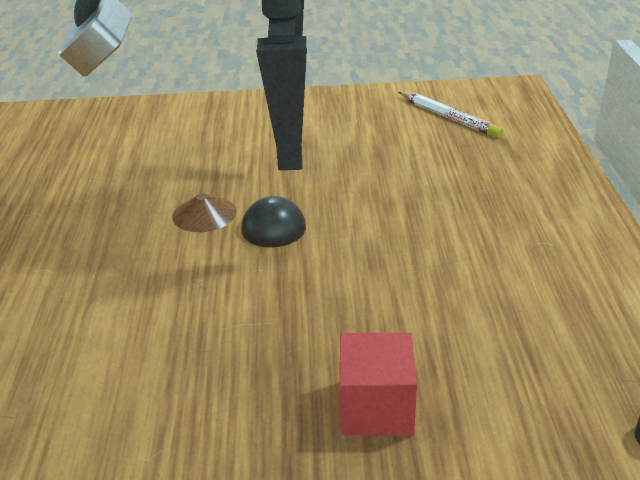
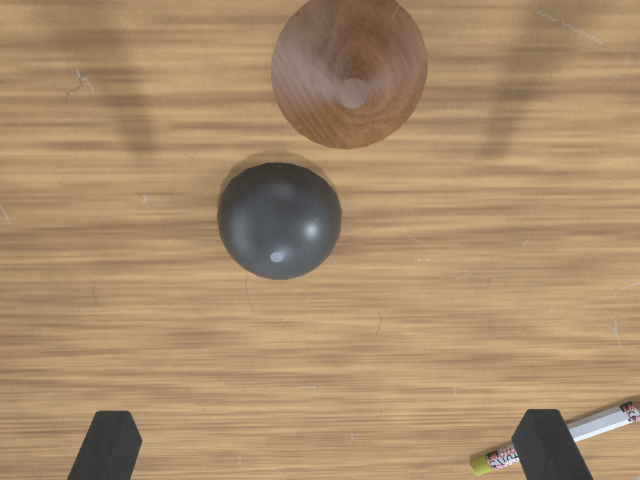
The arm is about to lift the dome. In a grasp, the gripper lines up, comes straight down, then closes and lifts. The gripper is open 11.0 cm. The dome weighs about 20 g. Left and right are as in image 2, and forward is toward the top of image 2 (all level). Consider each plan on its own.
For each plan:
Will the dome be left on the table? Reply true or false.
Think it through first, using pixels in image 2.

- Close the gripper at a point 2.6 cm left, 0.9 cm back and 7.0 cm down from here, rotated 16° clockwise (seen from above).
Open fingertips: (129, 255) and (381, 307)
Their height above the table: 0.9 cm
Way in: clear.
The fingers overlap it by 0.3 cm from their tips.
They only catch its edge, so the first finger pushes it aside.
Answer: true

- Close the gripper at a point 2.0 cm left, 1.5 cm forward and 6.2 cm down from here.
Open fingertips: (127, 250) and (415, 252)
Their height above the table: 1.7 cm
Way in: clear.
The fingers overlap it by 0.8 cm from their tips.
They meet a corner or a slope.
That's too steep for friction to hold.
Answer: true
